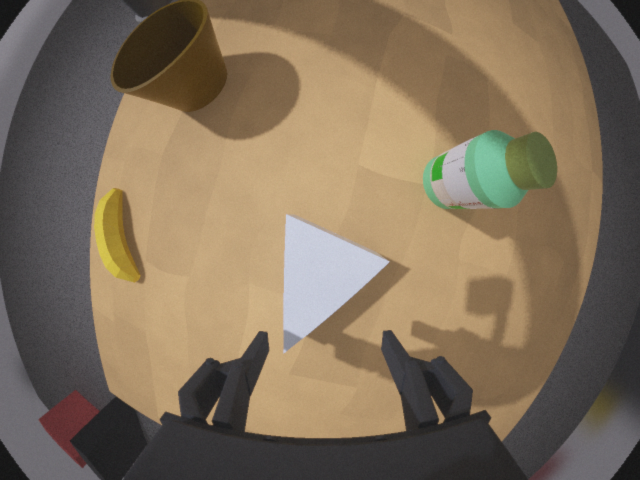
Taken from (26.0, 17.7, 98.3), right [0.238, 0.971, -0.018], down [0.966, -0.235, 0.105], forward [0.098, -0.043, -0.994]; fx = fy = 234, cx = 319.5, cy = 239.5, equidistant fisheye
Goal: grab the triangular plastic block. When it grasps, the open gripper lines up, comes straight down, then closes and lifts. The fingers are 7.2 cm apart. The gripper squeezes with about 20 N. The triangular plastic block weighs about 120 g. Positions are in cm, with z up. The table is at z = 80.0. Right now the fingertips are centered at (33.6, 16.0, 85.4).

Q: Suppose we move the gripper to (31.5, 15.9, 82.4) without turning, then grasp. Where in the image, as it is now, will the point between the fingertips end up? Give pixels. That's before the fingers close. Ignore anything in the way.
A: (318, 297)

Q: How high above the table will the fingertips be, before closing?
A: 2.4 cm

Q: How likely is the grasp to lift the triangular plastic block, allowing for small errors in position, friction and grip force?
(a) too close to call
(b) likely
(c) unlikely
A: b
